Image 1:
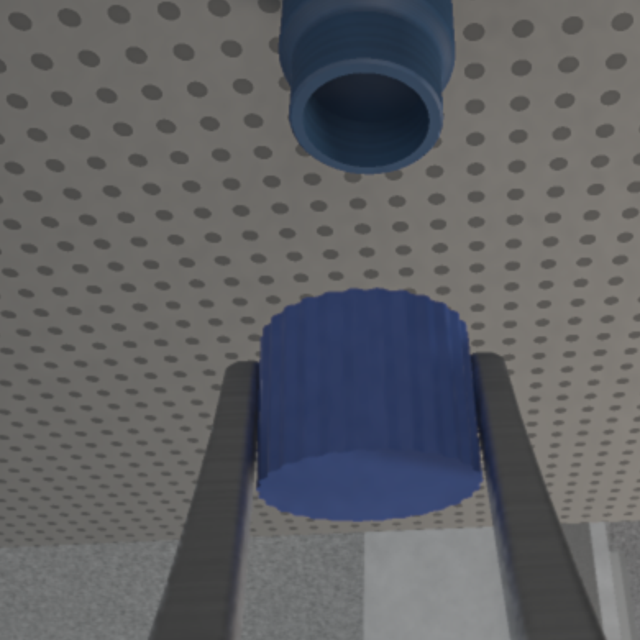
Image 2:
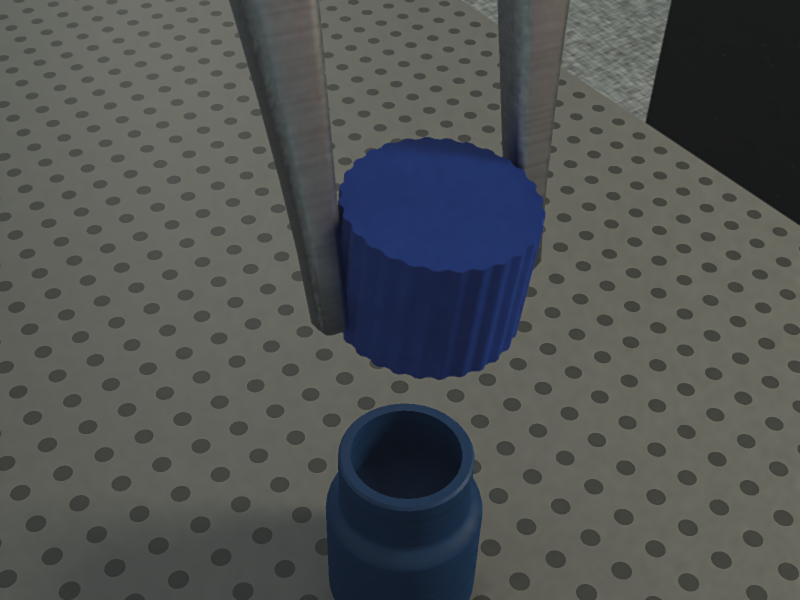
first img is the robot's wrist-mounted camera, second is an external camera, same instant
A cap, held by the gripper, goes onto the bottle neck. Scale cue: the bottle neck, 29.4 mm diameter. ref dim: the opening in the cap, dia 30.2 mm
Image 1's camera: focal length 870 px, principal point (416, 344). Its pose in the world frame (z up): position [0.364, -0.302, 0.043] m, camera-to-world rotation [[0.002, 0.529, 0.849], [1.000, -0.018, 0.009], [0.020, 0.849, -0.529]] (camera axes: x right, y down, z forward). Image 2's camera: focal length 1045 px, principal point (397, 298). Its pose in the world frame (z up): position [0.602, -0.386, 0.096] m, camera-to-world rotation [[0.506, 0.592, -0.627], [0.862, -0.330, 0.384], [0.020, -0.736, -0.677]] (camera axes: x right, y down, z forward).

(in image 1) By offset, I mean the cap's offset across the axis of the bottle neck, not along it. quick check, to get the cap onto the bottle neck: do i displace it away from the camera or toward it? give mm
toward the camera, 4.3 mm
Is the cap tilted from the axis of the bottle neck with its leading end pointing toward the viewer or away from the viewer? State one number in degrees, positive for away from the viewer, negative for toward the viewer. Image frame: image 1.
-4
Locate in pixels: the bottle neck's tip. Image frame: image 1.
(366, 122)
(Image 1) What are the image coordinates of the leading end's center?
(365, 341)
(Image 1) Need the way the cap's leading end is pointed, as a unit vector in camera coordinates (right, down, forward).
[-0.06, -0.88, 0.46]
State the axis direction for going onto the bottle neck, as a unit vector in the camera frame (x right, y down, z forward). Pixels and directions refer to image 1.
[-0.02, -0.85, 0.53]
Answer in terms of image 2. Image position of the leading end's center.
(425, 307)
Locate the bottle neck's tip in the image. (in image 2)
(406, 453)
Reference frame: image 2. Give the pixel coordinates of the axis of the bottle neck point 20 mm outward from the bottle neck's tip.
(408, 390)
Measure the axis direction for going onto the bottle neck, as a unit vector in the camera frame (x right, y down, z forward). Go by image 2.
[-0.02, 0.74, 0.68]
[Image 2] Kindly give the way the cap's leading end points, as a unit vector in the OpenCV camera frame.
[-0.09, 0.70, 0.71]
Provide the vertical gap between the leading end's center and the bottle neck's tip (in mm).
46.3
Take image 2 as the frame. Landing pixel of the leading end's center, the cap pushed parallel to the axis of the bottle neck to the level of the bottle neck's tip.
(417, 466)
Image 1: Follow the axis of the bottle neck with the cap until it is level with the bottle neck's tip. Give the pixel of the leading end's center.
(367, 139)
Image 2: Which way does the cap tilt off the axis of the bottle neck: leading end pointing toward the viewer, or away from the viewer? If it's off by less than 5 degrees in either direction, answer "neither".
neither
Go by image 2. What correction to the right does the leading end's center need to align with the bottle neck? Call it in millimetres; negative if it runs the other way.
-2.4
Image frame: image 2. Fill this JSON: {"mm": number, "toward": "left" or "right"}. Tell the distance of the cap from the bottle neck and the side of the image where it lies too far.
{"mm": 2.4, "toward": "right"}
